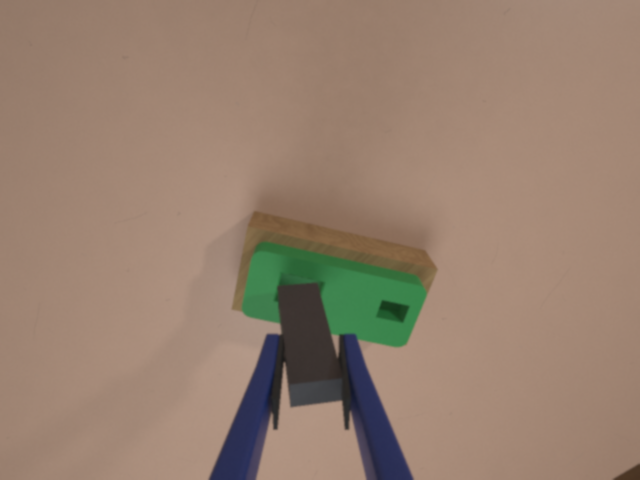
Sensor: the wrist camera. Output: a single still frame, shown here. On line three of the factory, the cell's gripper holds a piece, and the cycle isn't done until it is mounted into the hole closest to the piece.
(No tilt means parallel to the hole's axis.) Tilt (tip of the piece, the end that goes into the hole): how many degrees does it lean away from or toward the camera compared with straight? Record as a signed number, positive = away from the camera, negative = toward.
-9°

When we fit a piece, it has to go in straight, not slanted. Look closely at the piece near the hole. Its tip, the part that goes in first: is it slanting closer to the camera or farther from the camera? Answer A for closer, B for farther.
A

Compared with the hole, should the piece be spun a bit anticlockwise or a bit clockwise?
clockwise

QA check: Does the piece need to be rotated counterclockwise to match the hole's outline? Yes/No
No

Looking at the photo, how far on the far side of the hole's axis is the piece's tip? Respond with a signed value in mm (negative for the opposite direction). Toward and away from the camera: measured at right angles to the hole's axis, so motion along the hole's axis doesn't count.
-5.4

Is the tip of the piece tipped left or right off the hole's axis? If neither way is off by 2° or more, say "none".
left

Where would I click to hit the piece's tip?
x=297, y=294

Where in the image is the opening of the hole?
x=299, y=291

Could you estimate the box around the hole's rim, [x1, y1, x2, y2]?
[275, 273, 323, 308]

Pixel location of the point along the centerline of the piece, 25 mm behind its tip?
x=303, y=326

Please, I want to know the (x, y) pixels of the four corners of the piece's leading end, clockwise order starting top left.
x=277, y=285, x=317, y=282, x=316, y=302, x=277, y=306

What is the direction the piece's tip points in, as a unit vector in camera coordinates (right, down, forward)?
[-0.15, -0.53, 0.83]

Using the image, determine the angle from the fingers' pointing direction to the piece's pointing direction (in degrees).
13

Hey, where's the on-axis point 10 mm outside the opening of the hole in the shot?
x=298, y=300

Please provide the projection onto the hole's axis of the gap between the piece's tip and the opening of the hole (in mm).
12.7

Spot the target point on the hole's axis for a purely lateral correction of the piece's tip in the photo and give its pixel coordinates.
x=298, y=302

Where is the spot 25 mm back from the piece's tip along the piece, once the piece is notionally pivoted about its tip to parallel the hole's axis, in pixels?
x=295, y=320

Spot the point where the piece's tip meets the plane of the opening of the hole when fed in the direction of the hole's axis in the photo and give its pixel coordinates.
x=298, y=283
